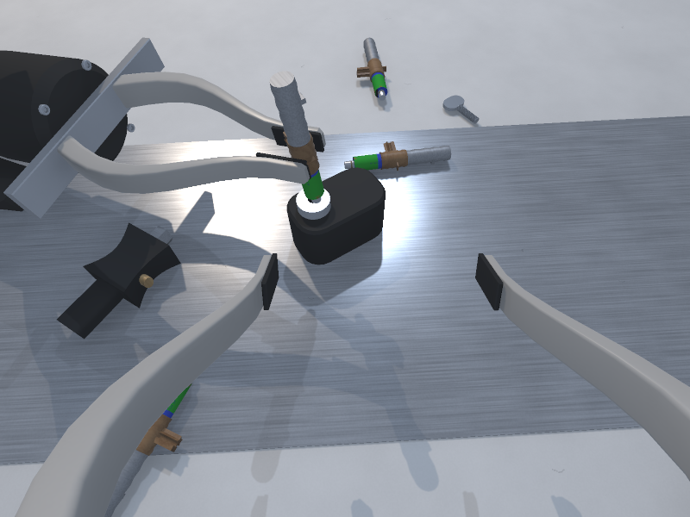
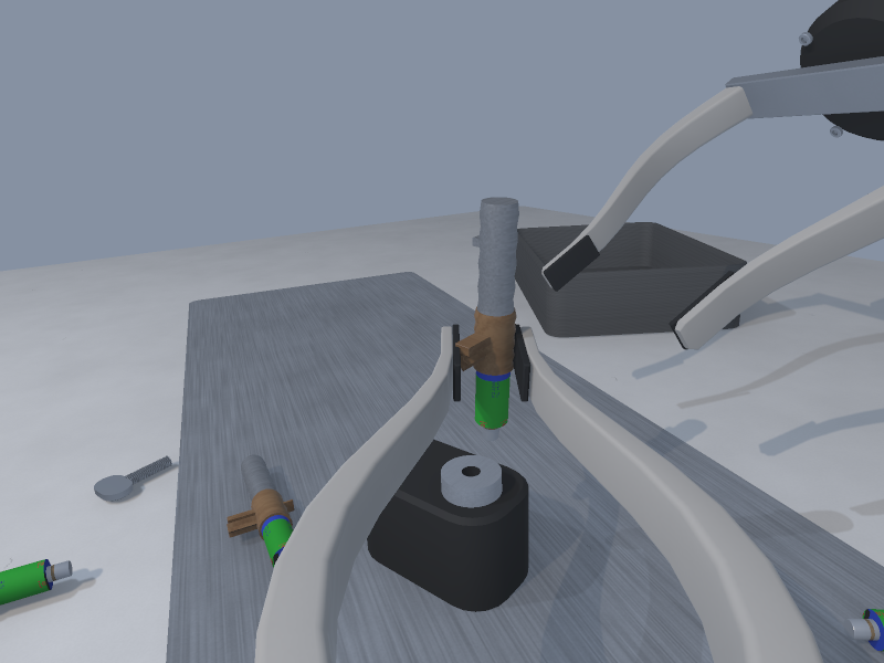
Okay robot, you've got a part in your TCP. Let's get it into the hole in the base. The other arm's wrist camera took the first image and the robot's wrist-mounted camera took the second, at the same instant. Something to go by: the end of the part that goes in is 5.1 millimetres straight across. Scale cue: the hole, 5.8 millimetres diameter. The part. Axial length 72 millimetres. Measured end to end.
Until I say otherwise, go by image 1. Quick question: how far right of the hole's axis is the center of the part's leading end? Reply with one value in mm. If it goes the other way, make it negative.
+1.8
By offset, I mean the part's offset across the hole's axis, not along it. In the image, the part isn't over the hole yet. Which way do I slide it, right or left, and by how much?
Left, 1.8 mm
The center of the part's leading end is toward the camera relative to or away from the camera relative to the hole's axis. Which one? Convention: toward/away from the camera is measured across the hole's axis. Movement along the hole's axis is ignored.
Toward
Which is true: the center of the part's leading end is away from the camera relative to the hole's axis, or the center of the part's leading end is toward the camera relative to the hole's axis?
Toward
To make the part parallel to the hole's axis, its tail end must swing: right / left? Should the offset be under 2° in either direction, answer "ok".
Right
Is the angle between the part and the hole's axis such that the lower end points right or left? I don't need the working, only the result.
Right
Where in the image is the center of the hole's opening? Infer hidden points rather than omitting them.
[313, 199]
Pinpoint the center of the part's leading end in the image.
[316, 199]
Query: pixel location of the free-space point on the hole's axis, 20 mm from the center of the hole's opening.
[309, 173]
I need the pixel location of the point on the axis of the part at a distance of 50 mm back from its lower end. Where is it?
[294, 124]
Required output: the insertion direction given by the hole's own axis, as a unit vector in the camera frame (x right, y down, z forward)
[0.02, 0.53, 0.85]
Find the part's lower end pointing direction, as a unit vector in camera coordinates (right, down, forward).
[0.13, 0.52, 0.85]
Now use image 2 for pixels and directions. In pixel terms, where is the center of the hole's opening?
[471, 471]
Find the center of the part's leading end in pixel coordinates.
[490, 436]
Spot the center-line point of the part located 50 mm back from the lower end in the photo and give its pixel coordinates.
[496, 281]
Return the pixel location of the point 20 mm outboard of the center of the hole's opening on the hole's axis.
[468, 411]
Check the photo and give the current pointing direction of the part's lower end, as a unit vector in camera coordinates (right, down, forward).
[0.00, 0.91, 0.42]
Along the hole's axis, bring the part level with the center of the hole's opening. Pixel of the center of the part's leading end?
[491, 461]
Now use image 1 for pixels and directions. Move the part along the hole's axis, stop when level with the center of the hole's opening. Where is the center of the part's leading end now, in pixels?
[317, 210]
